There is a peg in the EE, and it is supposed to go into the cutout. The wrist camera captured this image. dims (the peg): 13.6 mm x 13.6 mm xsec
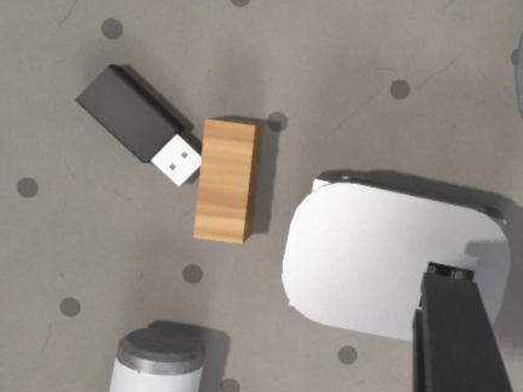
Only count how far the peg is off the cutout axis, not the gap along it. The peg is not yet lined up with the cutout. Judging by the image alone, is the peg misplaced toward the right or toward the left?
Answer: Toward the left
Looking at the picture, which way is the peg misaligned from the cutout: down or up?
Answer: Up
